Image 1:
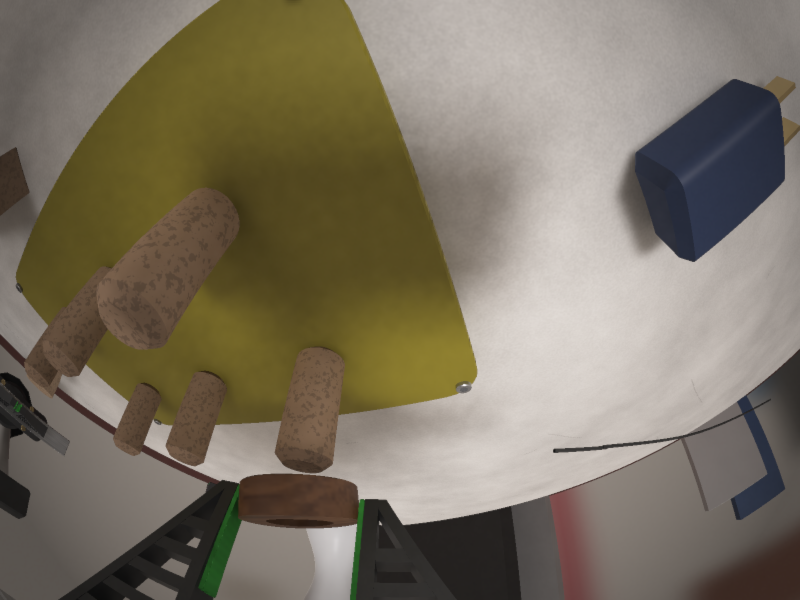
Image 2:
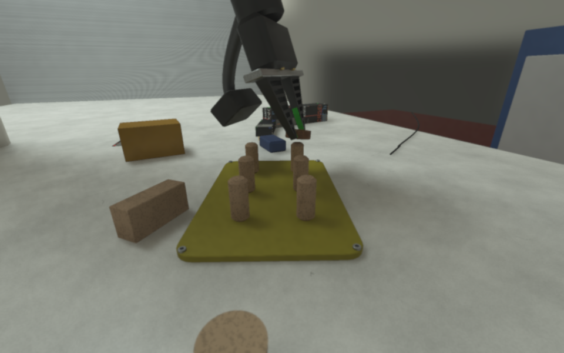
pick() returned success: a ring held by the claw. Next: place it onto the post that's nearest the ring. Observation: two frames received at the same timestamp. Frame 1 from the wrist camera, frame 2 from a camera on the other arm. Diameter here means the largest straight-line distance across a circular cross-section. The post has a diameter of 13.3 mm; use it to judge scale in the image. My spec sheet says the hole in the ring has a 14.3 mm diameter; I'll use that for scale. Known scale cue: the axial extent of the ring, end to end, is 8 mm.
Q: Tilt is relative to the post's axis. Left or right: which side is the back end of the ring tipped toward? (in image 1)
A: Right
